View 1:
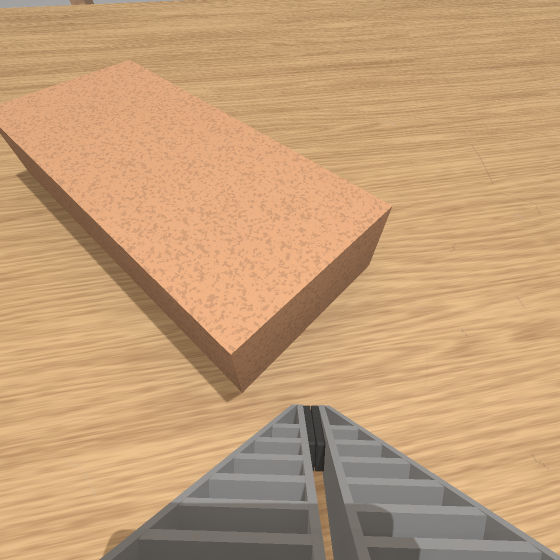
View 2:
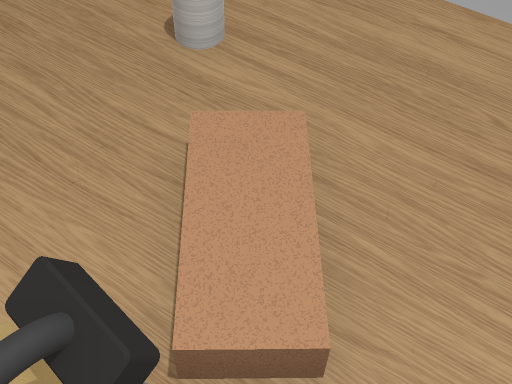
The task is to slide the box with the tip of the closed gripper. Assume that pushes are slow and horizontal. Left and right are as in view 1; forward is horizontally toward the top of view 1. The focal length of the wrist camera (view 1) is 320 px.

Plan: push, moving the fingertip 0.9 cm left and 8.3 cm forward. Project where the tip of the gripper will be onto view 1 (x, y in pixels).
(280, 223)

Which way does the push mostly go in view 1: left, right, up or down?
up

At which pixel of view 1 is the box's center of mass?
(172, 186)

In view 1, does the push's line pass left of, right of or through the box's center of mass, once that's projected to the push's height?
Right of it

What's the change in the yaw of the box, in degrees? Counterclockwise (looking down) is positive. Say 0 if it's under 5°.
11

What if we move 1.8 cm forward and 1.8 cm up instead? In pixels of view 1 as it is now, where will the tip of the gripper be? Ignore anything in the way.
(312, 339)

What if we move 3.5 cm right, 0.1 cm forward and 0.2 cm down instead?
(419, 414)
